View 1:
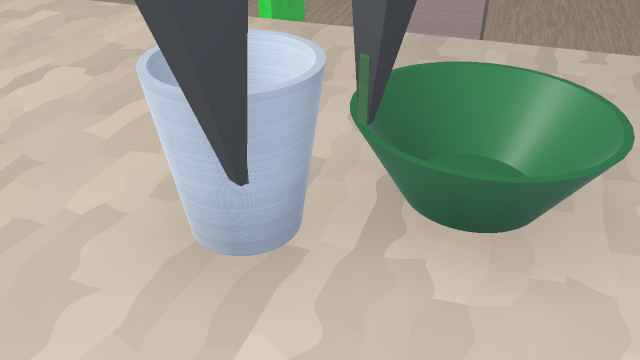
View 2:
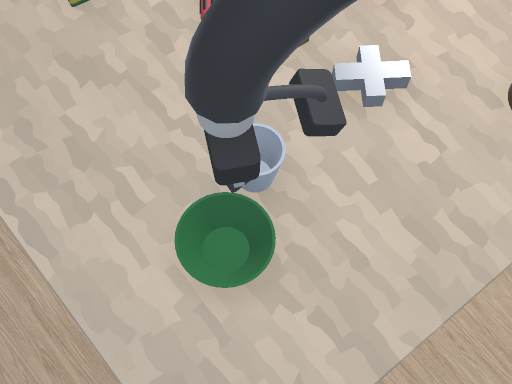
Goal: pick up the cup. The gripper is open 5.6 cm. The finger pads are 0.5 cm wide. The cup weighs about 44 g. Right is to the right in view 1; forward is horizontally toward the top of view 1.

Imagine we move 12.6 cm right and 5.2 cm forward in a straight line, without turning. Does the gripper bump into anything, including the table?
No
